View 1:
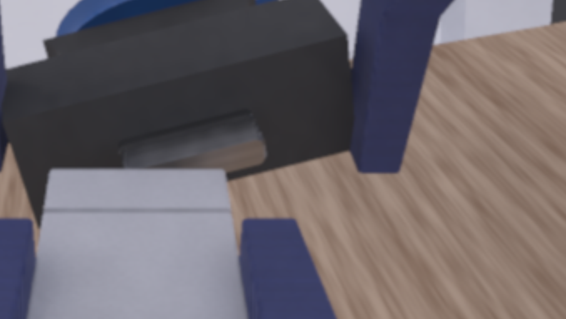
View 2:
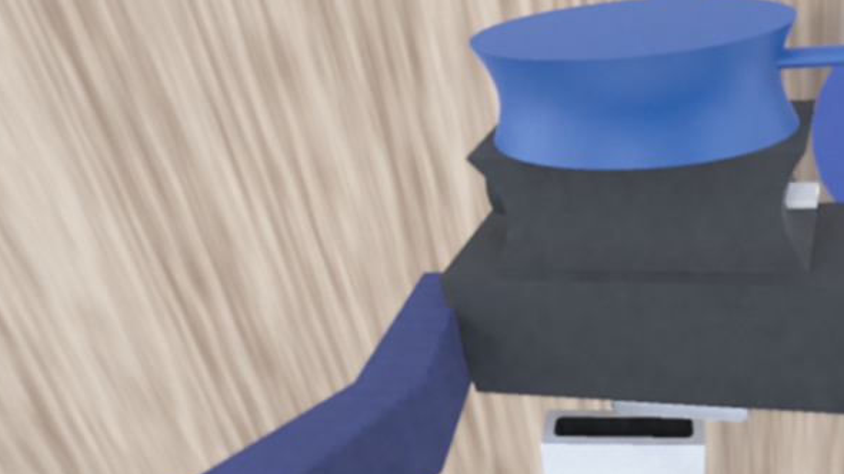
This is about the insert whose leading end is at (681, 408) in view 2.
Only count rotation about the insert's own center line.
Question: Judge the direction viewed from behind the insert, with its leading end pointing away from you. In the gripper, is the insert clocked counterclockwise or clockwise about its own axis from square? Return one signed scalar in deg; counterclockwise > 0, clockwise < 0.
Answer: -12
